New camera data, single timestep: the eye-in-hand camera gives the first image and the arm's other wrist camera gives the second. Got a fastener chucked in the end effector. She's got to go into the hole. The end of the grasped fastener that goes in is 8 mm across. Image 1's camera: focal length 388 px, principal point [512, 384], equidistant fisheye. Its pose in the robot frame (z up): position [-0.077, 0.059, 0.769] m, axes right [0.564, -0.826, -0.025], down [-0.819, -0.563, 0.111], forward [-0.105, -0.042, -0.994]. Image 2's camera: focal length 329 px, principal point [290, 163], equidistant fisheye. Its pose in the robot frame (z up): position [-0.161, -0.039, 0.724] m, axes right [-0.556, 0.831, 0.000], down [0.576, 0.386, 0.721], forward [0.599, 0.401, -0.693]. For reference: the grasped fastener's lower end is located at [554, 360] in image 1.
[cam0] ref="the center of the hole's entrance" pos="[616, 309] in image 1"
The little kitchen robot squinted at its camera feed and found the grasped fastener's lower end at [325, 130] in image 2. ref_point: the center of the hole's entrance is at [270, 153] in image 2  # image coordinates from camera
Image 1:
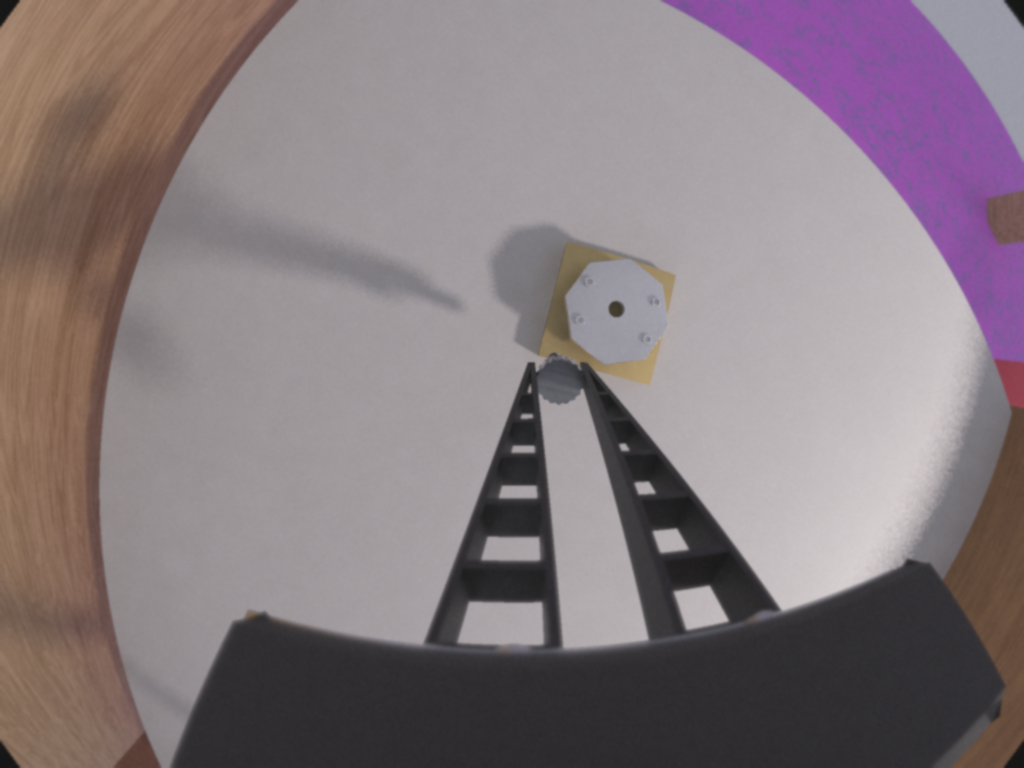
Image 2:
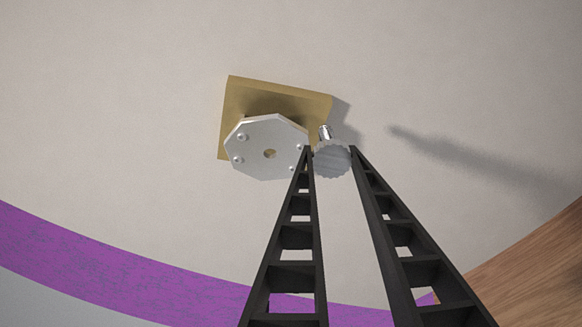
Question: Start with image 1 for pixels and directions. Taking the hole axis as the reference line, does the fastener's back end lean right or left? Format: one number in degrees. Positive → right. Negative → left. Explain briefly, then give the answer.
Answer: Leading end at [554, 360]
30 mm back along its center line: [559, 381]
If it were straight, that would be at [561, 363]
The difference has a component of 1.1 px left
At about 2.53 px/mm, that's 1.1 / 2.53 = 0.4 mm
Its back end leans asin(0.4 / 30) = 1° that way, so its leading end points right
Answer: -1
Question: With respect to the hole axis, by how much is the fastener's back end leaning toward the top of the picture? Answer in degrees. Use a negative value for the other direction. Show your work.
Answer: Leading end at [554, 360]
30 mm back along its center line: [559, 381]
If it were straight, that would be at [561, 363]
The difference has a component of 17.2 px toward the bottom of the picture
At about 2.54 px/mm, that's 17.2 / 2.54 = 6.8 mm
Its back end leans asin(6.8 / 30) = 13° that way, so its leading end points toward the top of the picture
Answer: -13
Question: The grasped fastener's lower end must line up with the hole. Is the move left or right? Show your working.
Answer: Leading end at [554, 360], hole at [616, 309]
Gap along the axis ≈ 8.0 mm
Pushed straight in, it lands at [553, 359]
Its miss has a component of 63.1 px left
Scale that way ≈ 2.0 px/mm
Offset = 63.1 / 2.0 = 31.6 mm
Answer: right
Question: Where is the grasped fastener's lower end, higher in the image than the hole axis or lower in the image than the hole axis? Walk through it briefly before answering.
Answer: Leading end at [554, 360], hole at [616, 309]
Gap along the axis ≈ 8.0 mm
Pushed straight in, it lands at [553, 359]
Its miss has a component of 51.4 px toward the bottom of the picture
Scale that way ≈ 2.03 px/mm
Offset = 51.4 / 2.03 = 25.3 mm
Answer: lower
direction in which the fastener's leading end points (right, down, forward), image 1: [0.04, -0.33, 0.94]
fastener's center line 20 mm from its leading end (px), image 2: [329, 149]
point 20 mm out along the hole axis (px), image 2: [268, 178]
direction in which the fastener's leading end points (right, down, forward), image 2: [-0.01, -0.54, 0.84]
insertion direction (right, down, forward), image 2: [0.00, -0.72, 0.69]
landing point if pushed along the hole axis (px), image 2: [324, 121]
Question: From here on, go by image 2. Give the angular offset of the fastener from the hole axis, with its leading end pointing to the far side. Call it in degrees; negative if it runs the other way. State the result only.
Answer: 13
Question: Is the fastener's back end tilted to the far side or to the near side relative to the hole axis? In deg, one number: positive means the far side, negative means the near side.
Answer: -13
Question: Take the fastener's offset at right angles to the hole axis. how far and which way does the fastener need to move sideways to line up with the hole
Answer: 31.9 mm left
